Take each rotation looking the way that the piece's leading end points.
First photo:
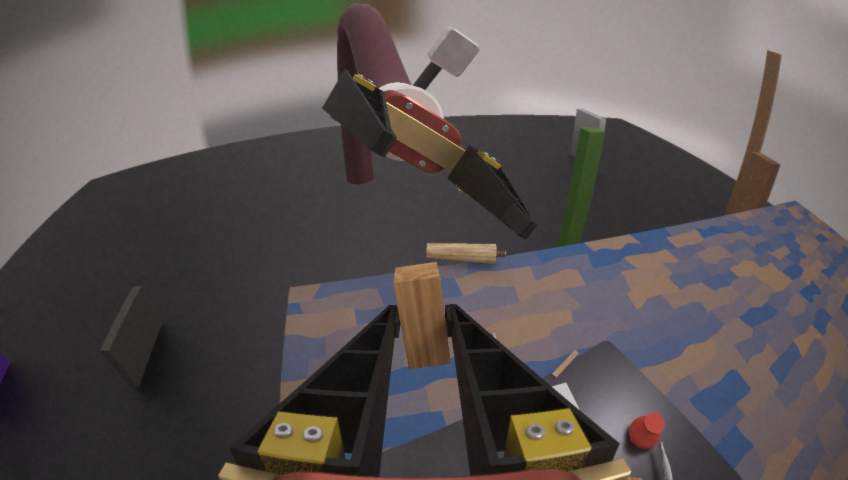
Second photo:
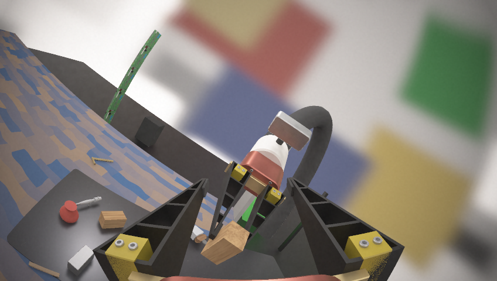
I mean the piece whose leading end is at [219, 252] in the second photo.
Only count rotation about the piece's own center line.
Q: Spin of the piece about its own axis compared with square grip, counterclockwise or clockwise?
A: Counterclockwise
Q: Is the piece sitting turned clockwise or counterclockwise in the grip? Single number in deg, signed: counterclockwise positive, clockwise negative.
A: +7
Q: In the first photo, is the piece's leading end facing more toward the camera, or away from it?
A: Away
